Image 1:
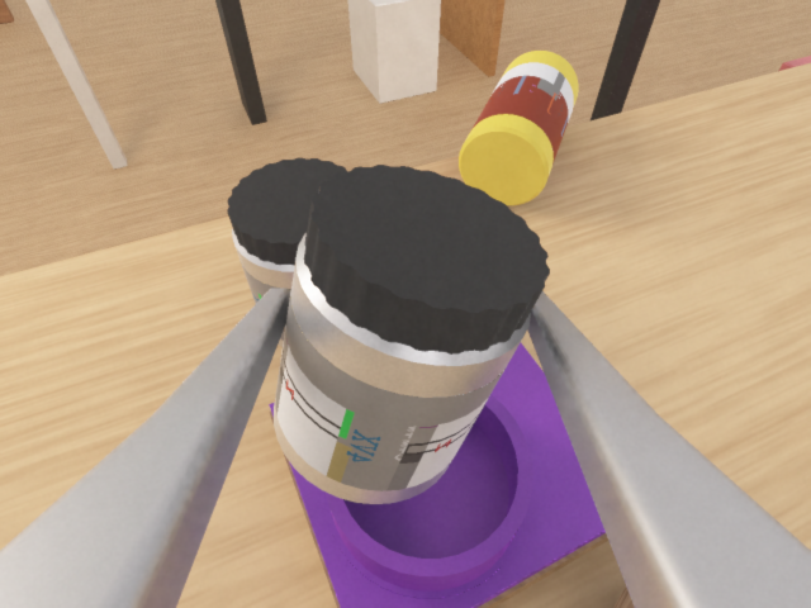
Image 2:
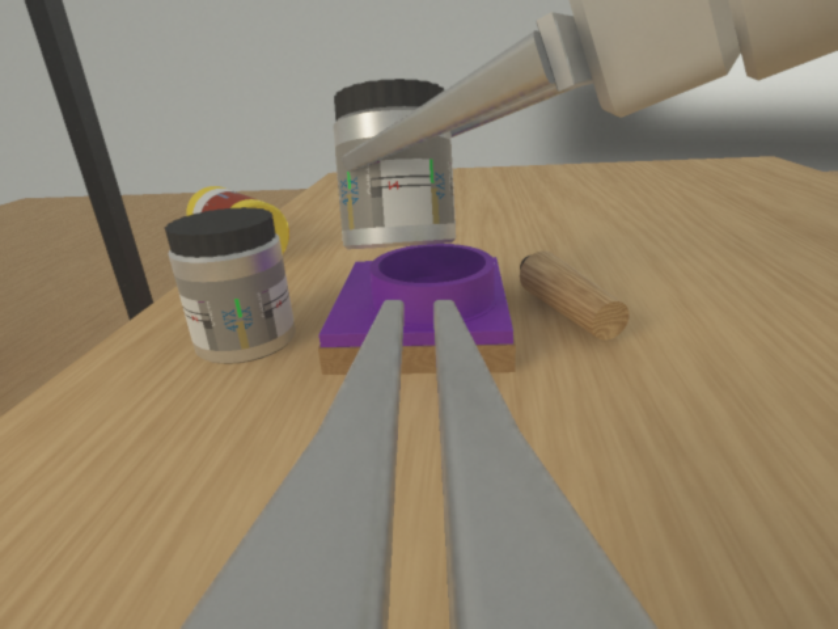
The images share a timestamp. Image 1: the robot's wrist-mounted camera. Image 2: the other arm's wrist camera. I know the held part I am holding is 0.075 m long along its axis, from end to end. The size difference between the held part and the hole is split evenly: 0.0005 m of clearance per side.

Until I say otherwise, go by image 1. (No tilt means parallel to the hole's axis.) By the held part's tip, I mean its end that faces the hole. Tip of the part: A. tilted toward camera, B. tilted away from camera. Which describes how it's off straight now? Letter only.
A
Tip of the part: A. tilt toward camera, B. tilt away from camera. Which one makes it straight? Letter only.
B
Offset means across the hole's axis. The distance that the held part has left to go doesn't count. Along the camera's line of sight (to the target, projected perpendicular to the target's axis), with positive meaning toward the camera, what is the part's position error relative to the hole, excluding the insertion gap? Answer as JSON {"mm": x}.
{"mm": -8.5}
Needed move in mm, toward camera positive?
8.5 mm
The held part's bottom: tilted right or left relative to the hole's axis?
left
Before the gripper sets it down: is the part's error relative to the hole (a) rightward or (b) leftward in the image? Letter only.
b
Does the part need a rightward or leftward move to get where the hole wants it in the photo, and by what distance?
Rightward, 19.6 mm
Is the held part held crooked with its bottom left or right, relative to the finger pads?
left
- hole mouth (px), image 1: [427, 461]
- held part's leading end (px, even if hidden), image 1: [367, 419]
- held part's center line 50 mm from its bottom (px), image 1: [406, 307]
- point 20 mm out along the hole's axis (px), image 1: [429, 435]
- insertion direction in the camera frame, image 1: [0.00, 0.64, 0.77]
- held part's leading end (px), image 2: [400, 245]
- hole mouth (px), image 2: [431, 262]
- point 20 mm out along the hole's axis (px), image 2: [430, 228]
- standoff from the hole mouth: 1.52 cm
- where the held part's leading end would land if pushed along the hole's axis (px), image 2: [401, 272]
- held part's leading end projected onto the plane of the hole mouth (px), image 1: [369, 439]
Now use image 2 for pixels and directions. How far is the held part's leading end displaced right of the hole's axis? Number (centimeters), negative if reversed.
-1.68
